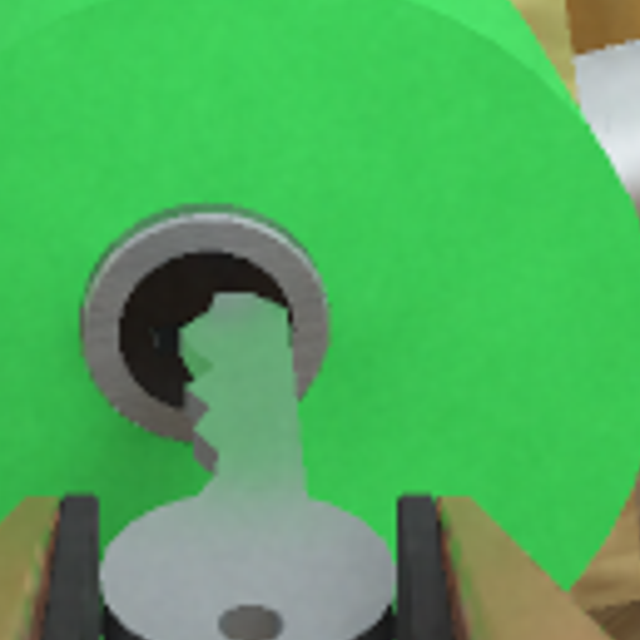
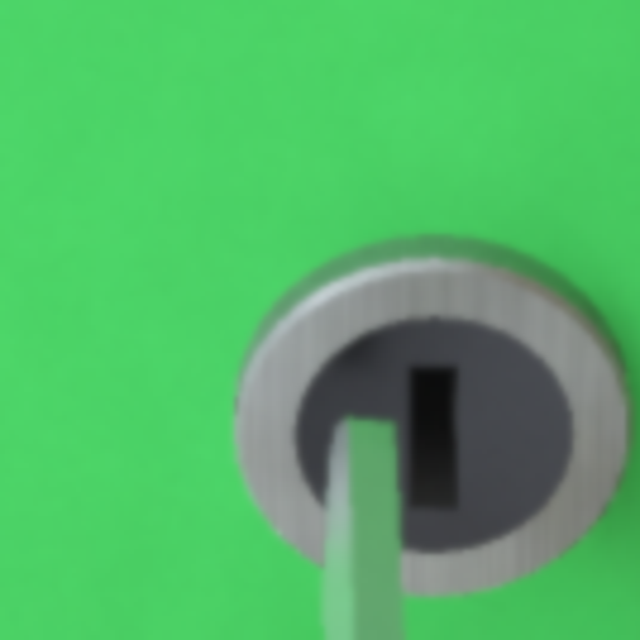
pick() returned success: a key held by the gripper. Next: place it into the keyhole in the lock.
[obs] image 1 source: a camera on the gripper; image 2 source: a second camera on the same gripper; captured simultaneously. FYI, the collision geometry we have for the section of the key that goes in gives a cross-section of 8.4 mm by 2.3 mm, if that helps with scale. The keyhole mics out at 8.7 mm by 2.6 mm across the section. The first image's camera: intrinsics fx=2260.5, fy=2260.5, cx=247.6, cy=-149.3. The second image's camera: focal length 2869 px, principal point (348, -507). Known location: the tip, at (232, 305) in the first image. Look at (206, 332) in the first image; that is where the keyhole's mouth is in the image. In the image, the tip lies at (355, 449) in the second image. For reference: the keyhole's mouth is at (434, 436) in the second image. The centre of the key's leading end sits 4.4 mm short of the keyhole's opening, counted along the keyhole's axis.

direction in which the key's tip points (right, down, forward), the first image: [-0.03, -0.27, 0.96]
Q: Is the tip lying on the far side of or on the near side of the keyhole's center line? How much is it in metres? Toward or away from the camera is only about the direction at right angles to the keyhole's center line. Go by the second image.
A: near side, 0.0027 m
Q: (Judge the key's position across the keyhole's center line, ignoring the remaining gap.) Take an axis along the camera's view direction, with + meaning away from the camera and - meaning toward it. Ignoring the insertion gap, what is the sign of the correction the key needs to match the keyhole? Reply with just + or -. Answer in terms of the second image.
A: +
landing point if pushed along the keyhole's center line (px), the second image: (354, 394)
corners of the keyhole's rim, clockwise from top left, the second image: (408, 364), (459, 363), (459, 507), (409, 507)
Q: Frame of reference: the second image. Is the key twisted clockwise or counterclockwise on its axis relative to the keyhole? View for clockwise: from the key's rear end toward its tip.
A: clockwise
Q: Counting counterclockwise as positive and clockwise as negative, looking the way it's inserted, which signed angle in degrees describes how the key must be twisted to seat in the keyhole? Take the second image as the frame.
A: 10°
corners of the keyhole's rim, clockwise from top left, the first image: (151, 328), (256, 308), (261, 336), (156, 356)
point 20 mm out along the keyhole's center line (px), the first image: (222, 455)
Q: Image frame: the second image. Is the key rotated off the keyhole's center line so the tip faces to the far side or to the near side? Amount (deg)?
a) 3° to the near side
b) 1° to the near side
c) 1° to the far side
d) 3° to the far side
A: a
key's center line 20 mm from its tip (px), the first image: (239, 435)
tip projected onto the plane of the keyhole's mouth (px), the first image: (228, 281)
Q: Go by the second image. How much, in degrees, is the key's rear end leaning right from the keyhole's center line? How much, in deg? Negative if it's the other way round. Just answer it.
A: 1
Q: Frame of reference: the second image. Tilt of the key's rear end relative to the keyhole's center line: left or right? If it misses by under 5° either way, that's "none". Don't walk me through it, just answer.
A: none
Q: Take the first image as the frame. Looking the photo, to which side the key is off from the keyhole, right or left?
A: Right
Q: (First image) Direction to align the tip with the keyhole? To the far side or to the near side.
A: far side
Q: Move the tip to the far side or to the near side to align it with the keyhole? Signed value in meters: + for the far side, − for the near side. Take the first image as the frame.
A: 0.0042
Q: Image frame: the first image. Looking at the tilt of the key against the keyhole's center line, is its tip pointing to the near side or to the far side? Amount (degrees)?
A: near side, 1°
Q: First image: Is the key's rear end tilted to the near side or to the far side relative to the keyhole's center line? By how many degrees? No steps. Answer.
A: far side, 1°
